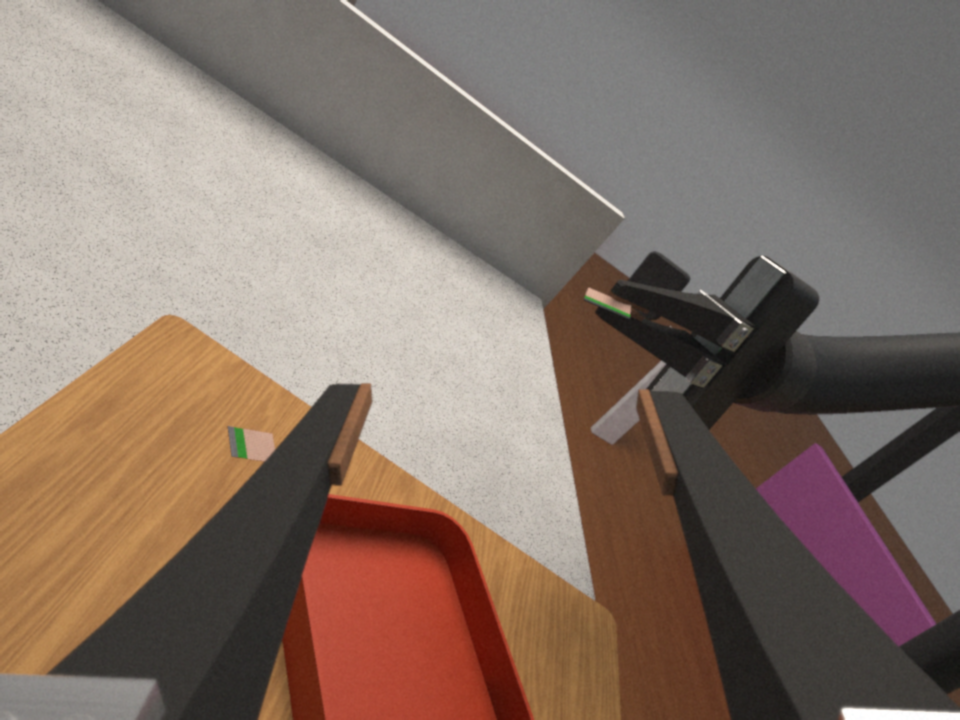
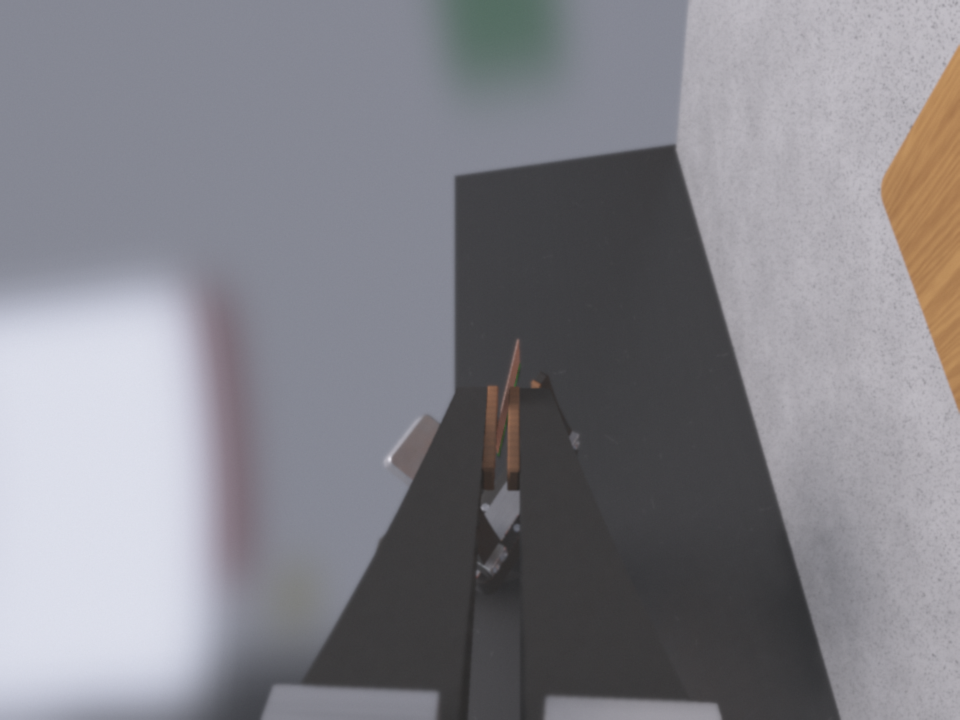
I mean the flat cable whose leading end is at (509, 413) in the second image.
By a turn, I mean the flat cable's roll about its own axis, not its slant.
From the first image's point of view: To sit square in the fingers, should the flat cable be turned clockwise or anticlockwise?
Clockwise
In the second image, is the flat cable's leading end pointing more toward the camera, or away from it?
Away
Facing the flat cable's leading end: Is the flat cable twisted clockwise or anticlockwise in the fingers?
Anticlockwise
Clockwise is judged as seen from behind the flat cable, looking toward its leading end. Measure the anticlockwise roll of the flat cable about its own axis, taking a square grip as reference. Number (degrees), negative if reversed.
-11.9
